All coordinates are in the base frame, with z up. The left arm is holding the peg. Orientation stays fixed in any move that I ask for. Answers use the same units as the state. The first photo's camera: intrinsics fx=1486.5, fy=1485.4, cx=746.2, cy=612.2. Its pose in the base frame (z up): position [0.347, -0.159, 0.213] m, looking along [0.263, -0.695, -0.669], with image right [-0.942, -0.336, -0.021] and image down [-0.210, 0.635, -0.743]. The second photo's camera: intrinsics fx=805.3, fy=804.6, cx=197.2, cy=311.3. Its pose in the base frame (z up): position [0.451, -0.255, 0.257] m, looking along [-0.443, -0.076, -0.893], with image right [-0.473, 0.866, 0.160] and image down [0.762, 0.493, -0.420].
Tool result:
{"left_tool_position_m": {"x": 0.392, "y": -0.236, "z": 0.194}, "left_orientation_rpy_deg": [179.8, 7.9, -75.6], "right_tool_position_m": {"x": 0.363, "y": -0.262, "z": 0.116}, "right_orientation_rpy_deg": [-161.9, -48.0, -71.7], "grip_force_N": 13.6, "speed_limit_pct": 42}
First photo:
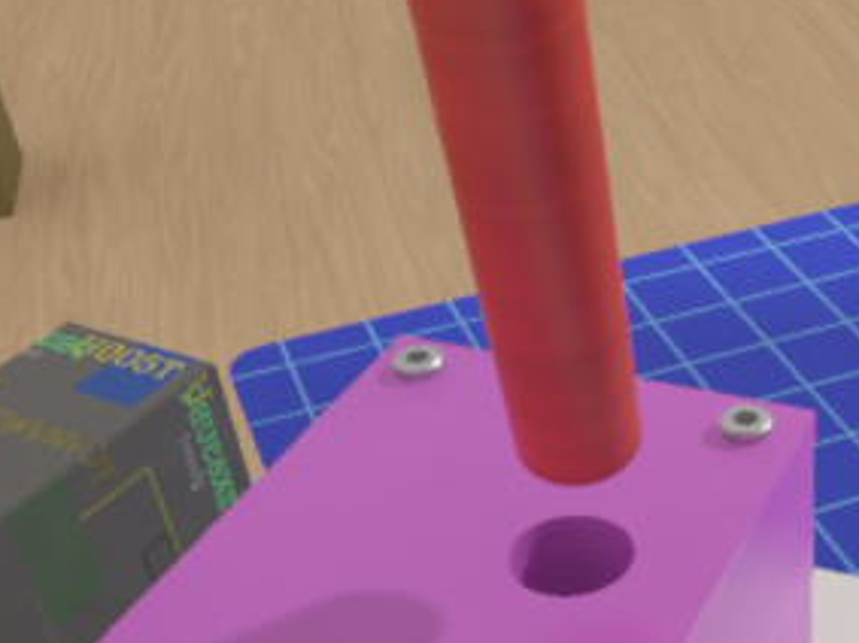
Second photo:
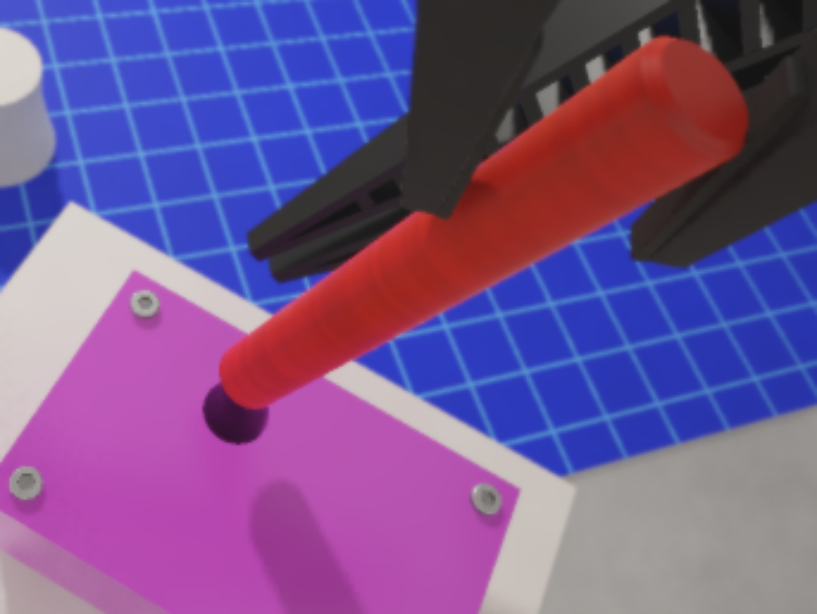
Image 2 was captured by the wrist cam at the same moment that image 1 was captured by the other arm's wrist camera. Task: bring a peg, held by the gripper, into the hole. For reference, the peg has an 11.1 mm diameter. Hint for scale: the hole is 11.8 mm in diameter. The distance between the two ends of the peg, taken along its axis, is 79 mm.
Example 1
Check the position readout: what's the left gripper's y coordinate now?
-0.236

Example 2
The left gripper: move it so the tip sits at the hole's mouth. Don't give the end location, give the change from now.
{"x": 0.001, "y": 0.001, "z": -0.012}
